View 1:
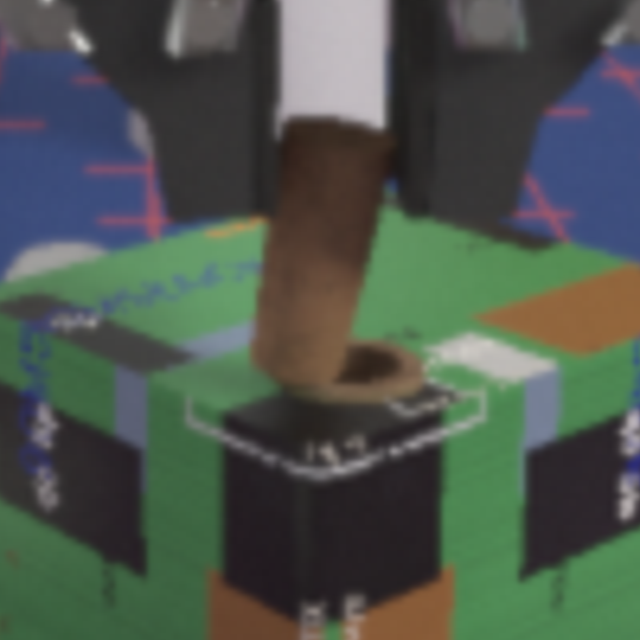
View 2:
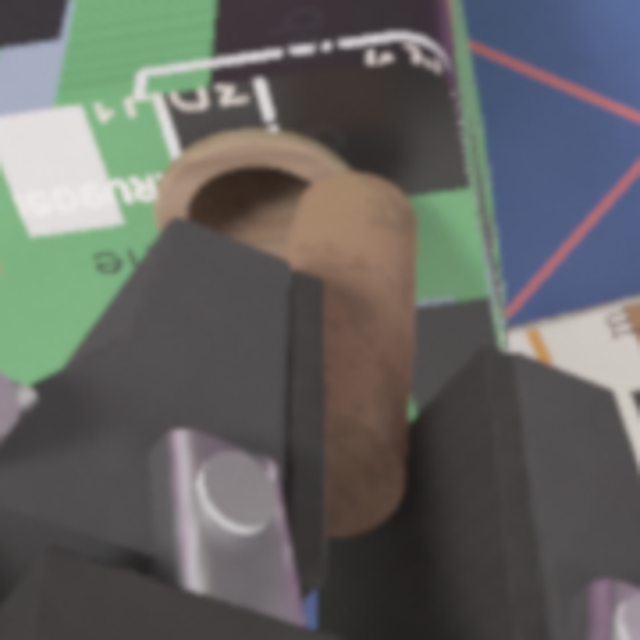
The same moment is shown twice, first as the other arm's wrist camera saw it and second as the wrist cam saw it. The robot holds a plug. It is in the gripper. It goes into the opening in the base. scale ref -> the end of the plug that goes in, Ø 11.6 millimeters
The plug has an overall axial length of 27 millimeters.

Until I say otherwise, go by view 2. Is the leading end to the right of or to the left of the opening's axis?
right
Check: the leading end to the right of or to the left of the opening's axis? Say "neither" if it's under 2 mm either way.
right
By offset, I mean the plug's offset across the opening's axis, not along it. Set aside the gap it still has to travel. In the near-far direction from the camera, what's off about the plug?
It's too near the camera.
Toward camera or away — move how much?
1.7 mm away from the camera.
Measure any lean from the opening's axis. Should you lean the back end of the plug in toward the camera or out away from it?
away
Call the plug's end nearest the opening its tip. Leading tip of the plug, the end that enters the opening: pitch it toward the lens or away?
Toward the lens
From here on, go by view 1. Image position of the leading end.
(294, 364)
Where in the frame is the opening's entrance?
(348, 363)
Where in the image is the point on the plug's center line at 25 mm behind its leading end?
(336, 150)
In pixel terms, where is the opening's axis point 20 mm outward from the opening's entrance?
(351, 193)
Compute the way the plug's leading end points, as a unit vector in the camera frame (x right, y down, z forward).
[-0.14, 0.91, 0.38]
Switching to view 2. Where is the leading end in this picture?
(356, 222)
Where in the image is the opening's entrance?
(258, 218)
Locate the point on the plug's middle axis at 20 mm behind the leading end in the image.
(326, 399)
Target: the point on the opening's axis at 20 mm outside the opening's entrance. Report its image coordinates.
(250, 413)
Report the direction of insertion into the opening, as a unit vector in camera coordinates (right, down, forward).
[0.00, -0.58, 0.82]
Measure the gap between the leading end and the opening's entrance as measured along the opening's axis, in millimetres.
2.0 mm
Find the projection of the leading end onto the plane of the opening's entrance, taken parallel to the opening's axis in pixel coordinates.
(356, 204)
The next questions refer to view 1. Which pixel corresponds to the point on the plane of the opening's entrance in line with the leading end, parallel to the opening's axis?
(294, 381)
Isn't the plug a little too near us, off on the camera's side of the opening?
Yes
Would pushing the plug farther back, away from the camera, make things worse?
No
